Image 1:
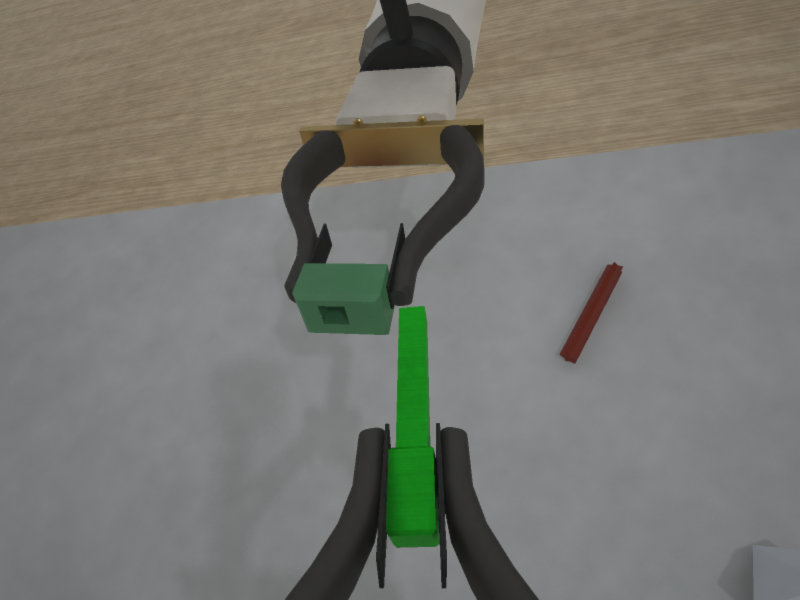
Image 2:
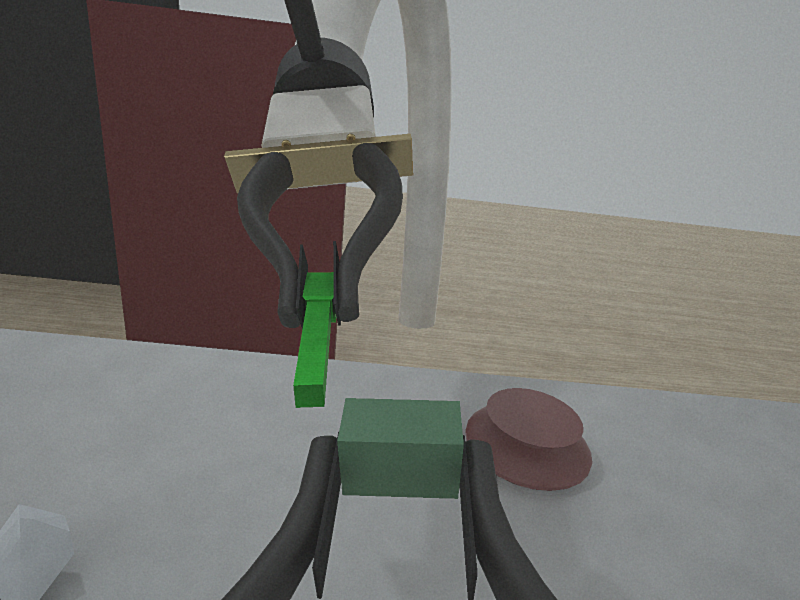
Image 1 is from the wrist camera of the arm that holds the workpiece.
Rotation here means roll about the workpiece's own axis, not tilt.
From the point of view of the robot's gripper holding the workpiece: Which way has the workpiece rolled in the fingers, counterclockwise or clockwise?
counterclockwise
